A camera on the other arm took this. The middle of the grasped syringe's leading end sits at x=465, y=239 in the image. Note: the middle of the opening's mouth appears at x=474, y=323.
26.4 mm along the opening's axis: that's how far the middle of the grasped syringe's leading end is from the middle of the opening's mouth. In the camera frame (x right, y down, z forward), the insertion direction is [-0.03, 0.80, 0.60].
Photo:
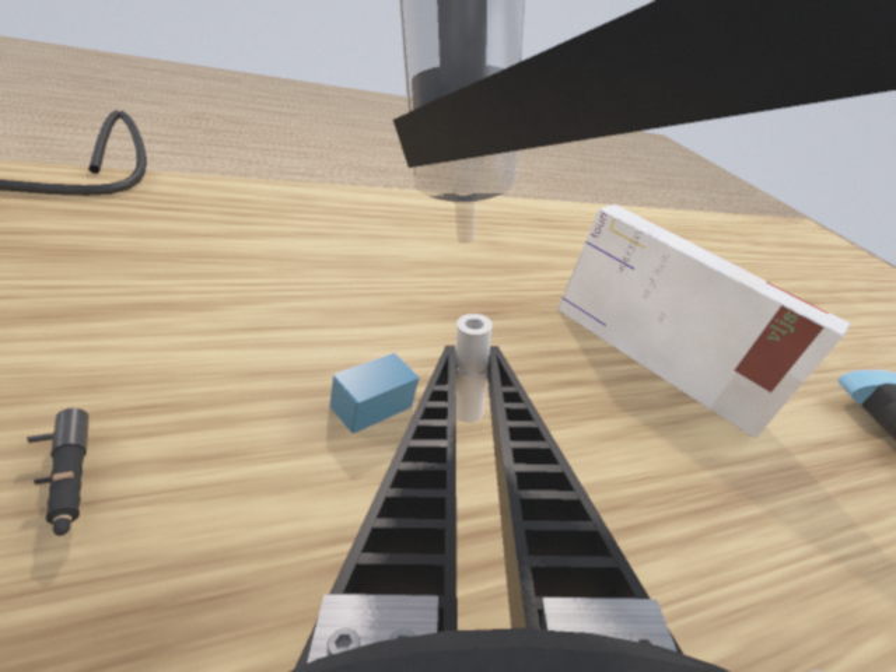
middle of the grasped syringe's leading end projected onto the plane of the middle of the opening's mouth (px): x=460, y=323
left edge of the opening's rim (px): x=464, y=323
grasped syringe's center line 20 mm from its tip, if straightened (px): x=469, y=160
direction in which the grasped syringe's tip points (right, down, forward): [0.03, 0.75, 0.66]
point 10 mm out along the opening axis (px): x=476, y=294
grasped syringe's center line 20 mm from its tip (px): x=464, y=163
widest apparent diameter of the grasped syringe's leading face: 16 px
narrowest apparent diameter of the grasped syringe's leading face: 9 px
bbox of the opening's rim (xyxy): [464, 318, 484, 329]
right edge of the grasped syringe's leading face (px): x=473, y=239
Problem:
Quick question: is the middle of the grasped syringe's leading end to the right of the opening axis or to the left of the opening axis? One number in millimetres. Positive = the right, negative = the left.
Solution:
-3.9
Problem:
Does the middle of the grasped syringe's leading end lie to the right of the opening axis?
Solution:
no
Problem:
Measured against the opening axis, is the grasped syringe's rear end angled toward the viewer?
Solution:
yes
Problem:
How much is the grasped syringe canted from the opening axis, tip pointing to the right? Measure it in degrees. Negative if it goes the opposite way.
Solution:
3
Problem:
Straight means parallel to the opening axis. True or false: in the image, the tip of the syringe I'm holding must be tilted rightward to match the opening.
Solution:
False
